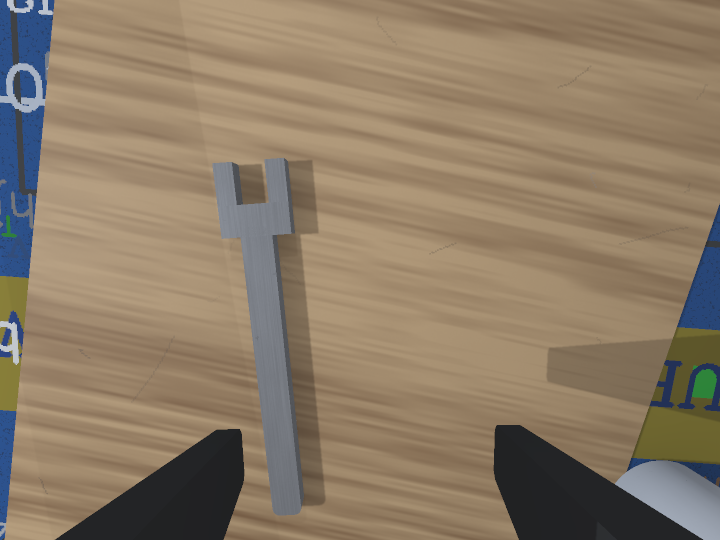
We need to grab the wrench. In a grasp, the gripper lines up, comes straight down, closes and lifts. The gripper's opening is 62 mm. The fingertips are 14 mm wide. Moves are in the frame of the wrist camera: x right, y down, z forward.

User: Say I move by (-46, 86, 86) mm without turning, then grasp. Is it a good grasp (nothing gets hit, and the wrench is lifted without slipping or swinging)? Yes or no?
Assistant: No

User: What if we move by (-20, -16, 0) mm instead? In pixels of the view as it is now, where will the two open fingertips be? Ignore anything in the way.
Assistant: (163, 389) and (414, 385)

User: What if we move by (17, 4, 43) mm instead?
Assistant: (327, 403) and (495, 400)

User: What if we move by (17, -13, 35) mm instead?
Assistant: (326, 363) and (504, 360)

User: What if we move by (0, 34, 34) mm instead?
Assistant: (276, 498) and (455, 496)

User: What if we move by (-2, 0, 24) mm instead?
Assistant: (263, 413) and (460, 410)

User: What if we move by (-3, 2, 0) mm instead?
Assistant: (231, 460) and (482, 457)
